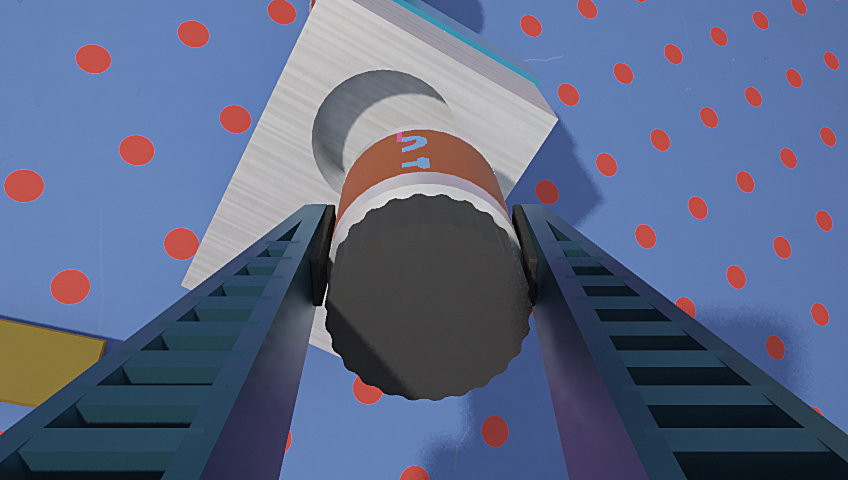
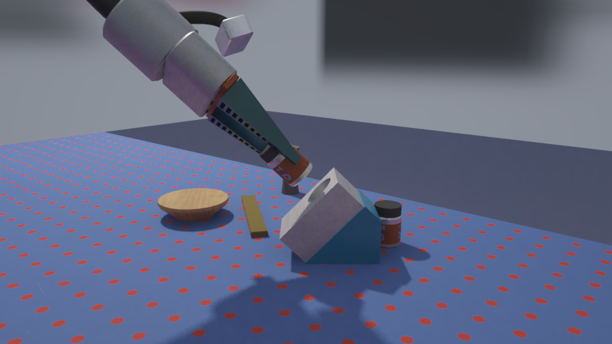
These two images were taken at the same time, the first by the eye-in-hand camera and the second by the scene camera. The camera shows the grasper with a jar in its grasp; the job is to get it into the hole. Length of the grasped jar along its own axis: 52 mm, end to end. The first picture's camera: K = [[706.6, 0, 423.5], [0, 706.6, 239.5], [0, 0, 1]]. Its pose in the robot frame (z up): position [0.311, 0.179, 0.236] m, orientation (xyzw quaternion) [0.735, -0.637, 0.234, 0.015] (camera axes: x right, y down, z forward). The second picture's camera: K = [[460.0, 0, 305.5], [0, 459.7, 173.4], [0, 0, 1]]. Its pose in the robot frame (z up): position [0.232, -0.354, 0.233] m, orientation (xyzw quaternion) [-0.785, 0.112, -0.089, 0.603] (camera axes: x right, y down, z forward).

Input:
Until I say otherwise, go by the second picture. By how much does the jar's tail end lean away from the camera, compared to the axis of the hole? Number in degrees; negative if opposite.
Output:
-1.1
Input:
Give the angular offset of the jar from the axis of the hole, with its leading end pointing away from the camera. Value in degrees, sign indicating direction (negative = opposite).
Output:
1.1
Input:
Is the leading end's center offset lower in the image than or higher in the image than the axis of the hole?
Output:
lower
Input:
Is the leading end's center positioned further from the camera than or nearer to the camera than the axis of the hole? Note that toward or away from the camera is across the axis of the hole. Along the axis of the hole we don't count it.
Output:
nearer
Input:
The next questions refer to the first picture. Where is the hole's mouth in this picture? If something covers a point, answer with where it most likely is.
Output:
x=385, y=143
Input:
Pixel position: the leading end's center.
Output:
x=420, y=197
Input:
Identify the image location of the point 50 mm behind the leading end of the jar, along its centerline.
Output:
x=428, y=311
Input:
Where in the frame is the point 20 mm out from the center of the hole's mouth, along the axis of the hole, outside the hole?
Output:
x=381, y=169
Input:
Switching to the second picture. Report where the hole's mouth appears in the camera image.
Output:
x=319, y=190
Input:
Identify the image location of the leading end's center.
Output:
x=302, y=176
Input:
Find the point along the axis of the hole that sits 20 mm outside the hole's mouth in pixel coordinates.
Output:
x=306, y=178
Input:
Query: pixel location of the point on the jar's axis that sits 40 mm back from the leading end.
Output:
x=277, y=152
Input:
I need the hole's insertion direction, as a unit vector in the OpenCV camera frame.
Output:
[0.72, 0.67, 0.19]
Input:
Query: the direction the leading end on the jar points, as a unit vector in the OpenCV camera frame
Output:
[0.71, 0.67, 0.20]
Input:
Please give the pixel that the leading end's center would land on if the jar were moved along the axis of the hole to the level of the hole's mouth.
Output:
x=319, y=192
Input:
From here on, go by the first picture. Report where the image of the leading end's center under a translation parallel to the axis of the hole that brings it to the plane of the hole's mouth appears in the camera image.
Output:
x=419, y=158
